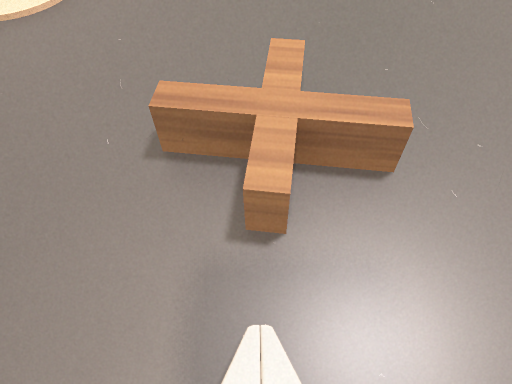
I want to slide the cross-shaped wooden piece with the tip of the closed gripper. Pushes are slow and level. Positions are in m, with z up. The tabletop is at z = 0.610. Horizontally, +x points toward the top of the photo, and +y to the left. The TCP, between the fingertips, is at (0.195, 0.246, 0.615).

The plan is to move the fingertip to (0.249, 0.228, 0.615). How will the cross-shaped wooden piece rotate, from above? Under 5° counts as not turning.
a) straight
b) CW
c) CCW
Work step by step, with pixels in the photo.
The push goes from (259, 329) to (301, 196).
In the photo, it goes mostly up.
The center of mass is at (277, 126). Projected to the push's height, it's at (277, 140).
The push's line passes right of the center of mass.
Pushing up, right of the center of mass, turns it counterclockwise.
Answer: c

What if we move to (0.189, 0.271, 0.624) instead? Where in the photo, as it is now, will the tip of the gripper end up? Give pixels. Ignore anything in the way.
(178, 340)

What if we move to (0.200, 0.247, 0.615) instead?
(257, 312)

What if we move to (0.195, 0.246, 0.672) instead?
(259, 252)

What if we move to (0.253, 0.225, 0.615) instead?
(308, 188)
